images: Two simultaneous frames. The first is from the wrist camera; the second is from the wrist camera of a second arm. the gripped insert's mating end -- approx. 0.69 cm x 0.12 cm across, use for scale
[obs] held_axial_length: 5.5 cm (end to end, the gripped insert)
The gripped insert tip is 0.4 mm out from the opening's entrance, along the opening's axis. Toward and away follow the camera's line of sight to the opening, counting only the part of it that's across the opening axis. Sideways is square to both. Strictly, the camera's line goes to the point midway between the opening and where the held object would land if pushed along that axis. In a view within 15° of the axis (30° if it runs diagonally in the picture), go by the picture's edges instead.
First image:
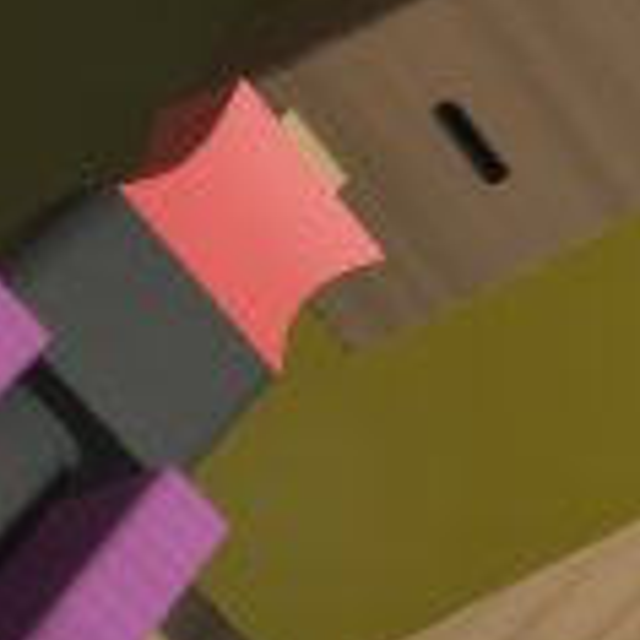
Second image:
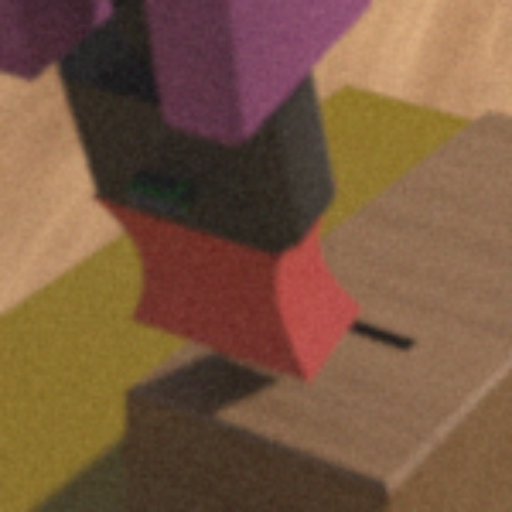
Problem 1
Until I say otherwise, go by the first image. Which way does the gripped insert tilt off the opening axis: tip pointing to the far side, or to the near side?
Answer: near side
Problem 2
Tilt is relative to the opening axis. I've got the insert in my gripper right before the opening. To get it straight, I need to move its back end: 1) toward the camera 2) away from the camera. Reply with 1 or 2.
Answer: 1
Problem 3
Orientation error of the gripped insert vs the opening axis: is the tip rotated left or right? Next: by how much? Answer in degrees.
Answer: right, 12 deg
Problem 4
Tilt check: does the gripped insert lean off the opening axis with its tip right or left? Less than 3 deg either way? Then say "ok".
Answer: right
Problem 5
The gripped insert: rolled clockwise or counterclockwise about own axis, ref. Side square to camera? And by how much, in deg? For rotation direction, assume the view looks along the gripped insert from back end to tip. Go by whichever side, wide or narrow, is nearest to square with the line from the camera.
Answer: clockwise, 18 deg
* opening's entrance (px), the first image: (470, 142)
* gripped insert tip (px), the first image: (313, 146)
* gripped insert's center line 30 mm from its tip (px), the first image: (51, 401)
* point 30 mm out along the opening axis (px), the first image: (385, 341)
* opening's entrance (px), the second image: (371, 332)
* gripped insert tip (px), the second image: (255, 358)
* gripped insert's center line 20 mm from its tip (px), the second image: (211, 183)
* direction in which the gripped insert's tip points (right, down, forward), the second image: [0.16, 0.68, 0.71]
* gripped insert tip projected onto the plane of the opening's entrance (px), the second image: (255, 362)
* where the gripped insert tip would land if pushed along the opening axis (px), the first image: (315, 144)
